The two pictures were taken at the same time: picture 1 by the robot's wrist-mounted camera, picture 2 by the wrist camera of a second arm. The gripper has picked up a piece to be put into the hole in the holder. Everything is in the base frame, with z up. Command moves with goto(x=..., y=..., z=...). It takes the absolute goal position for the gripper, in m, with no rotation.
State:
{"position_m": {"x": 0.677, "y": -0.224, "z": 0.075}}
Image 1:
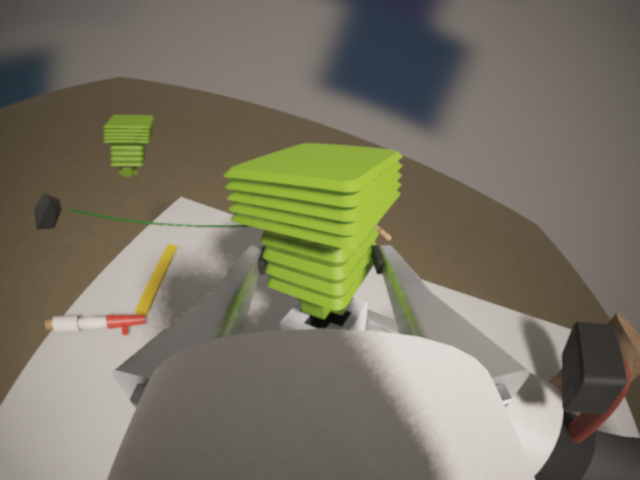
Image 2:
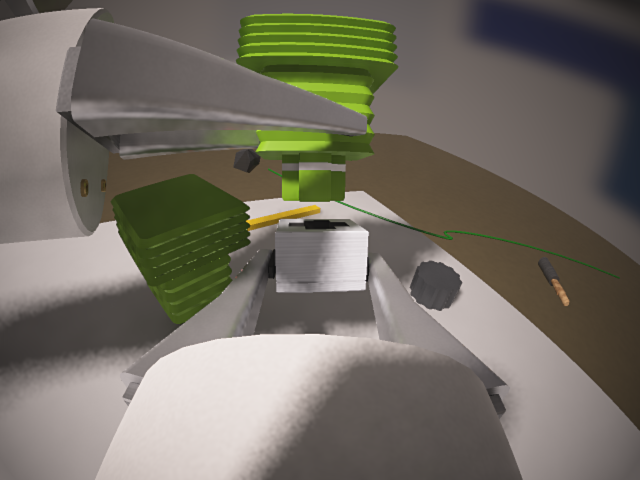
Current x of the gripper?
0.677
